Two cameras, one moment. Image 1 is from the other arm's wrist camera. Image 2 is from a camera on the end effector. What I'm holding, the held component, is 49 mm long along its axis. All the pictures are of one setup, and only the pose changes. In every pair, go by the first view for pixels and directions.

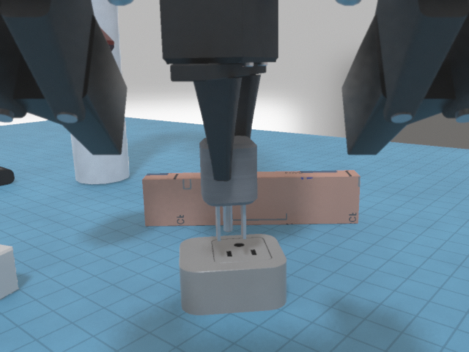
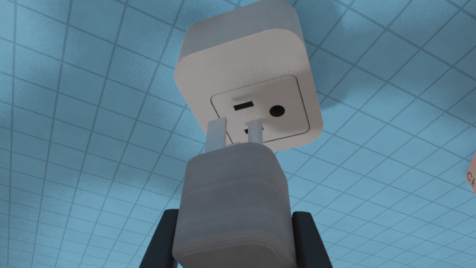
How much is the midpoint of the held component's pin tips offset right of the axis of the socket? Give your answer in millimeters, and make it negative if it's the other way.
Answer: -5.3
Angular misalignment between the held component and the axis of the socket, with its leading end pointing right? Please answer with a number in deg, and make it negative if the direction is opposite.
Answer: 0
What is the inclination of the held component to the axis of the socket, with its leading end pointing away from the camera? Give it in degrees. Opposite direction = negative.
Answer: 0
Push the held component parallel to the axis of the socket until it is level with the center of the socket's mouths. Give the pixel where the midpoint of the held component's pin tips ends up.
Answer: (230, 255)

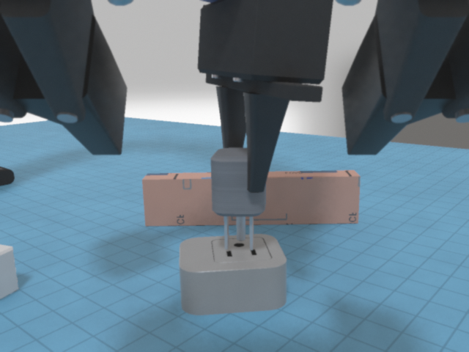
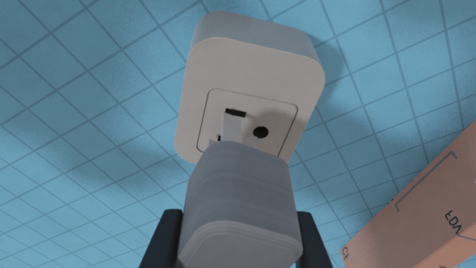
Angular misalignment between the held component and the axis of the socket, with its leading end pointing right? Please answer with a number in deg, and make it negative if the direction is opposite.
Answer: 0
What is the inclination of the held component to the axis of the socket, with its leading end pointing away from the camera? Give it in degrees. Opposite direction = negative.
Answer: 0
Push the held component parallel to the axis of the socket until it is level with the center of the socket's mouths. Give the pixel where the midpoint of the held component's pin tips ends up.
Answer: (240, 251)

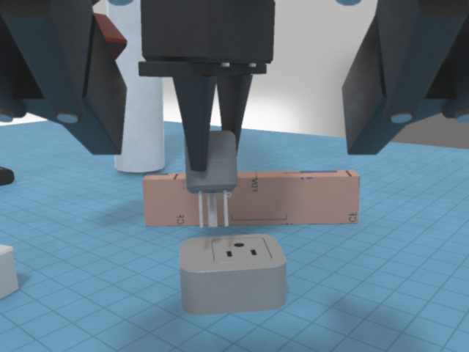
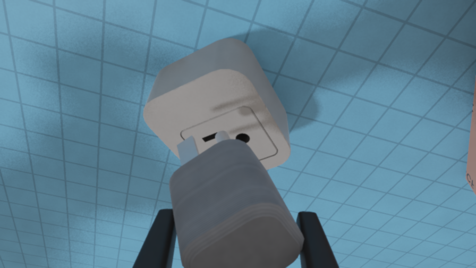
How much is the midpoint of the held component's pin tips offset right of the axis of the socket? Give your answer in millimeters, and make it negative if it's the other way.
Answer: -13.7
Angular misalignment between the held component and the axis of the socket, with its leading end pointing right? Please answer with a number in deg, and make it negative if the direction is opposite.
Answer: 1
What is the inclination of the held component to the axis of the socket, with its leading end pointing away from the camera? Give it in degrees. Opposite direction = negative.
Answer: -20
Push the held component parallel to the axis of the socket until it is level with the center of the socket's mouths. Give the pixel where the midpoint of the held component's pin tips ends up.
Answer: (214, 251)

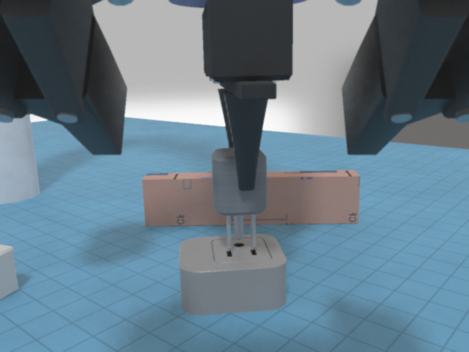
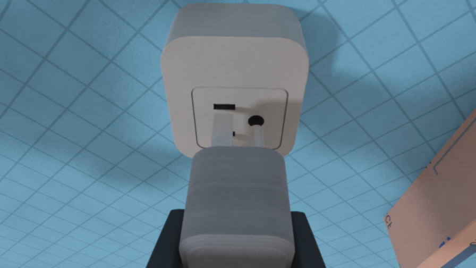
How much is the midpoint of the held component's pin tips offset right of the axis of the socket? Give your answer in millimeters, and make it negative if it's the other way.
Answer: 0.0
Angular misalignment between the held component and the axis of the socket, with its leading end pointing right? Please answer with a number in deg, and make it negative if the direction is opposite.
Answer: 0
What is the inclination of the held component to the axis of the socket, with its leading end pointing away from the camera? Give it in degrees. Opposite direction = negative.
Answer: 0
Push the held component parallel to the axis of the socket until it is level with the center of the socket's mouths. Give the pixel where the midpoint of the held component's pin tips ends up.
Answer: (240, 249)

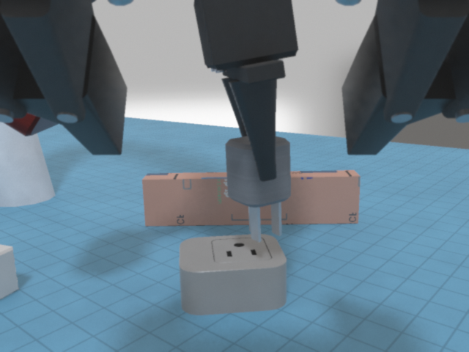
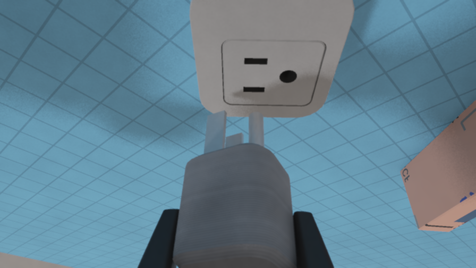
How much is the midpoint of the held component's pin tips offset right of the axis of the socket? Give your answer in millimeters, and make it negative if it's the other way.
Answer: 10.6
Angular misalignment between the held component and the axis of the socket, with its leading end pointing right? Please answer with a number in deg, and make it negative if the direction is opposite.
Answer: 2
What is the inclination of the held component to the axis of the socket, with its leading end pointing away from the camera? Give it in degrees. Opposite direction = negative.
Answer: 0
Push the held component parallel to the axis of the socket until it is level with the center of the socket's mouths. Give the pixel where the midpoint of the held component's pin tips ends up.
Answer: (260, 255)

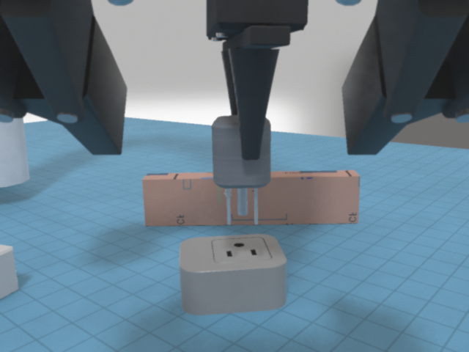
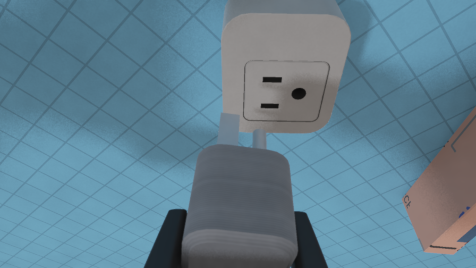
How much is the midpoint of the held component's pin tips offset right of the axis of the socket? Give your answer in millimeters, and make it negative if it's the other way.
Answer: 1.5
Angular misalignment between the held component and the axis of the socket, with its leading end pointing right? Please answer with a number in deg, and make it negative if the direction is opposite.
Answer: 0
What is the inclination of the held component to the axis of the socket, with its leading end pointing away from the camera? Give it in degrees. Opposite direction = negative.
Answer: 1
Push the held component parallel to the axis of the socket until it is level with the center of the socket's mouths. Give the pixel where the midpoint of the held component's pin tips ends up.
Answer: (243, 261)
